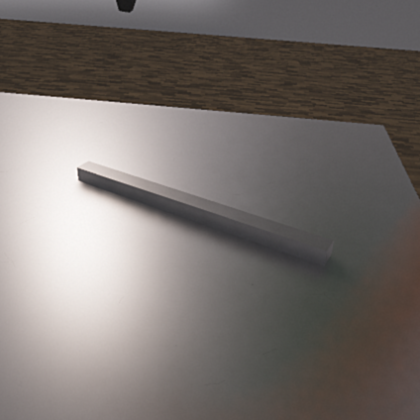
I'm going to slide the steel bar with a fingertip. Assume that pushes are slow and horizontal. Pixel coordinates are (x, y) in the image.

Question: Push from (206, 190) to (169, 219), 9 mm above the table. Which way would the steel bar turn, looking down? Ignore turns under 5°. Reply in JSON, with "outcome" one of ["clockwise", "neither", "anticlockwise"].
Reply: {"outcome": "anticlockwise"}
